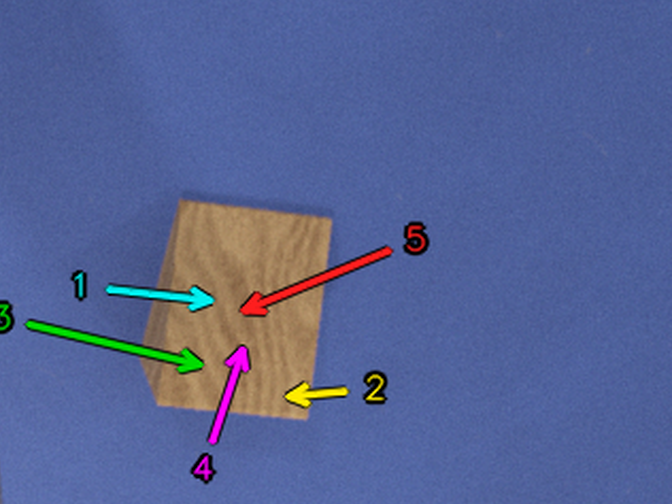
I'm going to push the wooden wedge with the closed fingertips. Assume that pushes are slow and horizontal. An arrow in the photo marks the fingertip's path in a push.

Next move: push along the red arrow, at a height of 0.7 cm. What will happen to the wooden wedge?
It slides, and turns counterclockwise by about 5° (seen from above).
